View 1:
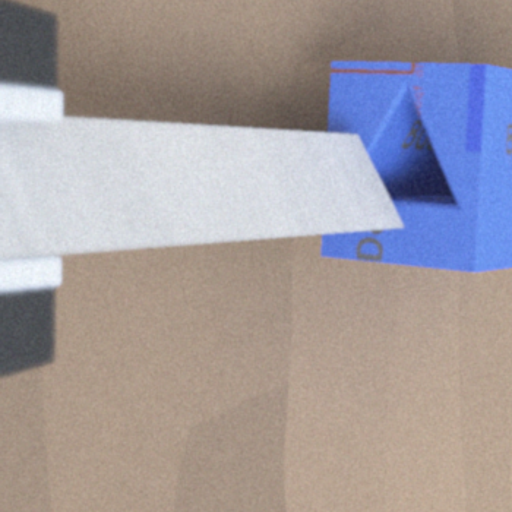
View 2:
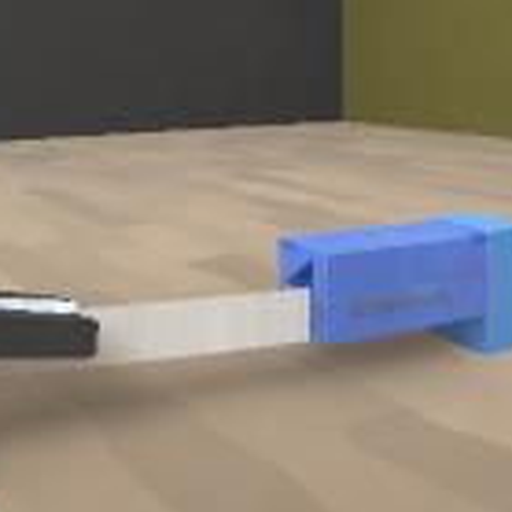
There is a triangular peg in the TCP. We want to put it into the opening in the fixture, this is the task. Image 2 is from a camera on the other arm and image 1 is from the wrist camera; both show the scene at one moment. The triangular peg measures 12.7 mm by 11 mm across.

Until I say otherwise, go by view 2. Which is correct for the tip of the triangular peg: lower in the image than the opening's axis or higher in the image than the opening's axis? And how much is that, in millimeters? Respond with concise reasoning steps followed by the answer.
Tip at [300, 311], opening at [302, 289]
Gap along the axis ≈ 2.6 mm
Pushed straight in, it lands at [310, 309]
Its miss has a component of 21.5 px toward the bottom of the picture
Scale that way ≈ 4.14 px/mm
Offset = 21.5 / 4.14 = 5.2 mm
Answer: lower, 5.2 mm
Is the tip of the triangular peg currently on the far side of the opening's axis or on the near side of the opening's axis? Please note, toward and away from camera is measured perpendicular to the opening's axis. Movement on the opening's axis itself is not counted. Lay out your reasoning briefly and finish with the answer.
View 2: tip at [300, 311], opening at [302, 289]
View 1: tip at [357, 196], opening at [400, 163]
Let g be the gap along the axis, d the offset away from view 2's camera, and s the offset downward in view 2
s ≈ 5.2 mm
In view 2 it looks 1.0 mm out along the axis: 0.89 g + 0.46 d - 0.01 s = 1.0
In view 1 it looks 4.1 mm across the axis (down is positive): -0.96 d + 0.28 s = 4.1
Solving: g = 2.6 mm, d = -2.8 mm
Answer: near side
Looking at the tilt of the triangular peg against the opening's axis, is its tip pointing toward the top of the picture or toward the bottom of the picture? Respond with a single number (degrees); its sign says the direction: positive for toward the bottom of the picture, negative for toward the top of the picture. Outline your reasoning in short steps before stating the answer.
Tip at [300, 311]
30 mm back along its center line: [183, 324]
If it were straight, that would be at [183, 328]
The difference has a component of 4.3 px toward the top of the picture
At about 4.46 px/mm, that's 4.3 / 4.46 = 1.0 mm
Its rear end leans asin(1.0 / 30) = 2° that way, so its tip points toward the bottom of the picture
Answer: 2
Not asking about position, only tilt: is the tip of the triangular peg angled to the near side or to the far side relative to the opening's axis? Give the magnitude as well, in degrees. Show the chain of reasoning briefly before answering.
If it were straight, the triangular peg would be seen about 63° from end-on
It's seen about 61° from end-on
Its rear end leans 63 - 61 = 2° to the near side, so its tip points to the far side
Answer: far side, 2°
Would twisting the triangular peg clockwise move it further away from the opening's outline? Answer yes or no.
No
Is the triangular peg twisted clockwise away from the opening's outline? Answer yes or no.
No
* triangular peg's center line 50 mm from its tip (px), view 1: [37, 204]
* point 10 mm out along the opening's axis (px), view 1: [354, 161]
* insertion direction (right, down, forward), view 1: [0.43, 0.01, 0.90]
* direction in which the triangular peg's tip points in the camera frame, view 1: [0.40, 0.00, 0.92]
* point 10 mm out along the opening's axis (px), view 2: [265, 294]
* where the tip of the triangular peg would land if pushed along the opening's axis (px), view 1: [369, 195]
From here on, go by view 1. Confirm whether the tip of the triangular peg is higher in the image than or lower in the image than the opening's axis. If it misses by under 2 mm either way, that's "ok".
lower
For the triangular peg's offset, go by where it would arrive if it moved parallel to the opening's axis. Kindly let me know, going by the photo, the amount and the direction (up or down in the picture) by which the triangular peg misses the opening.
Down, 4.0 mm
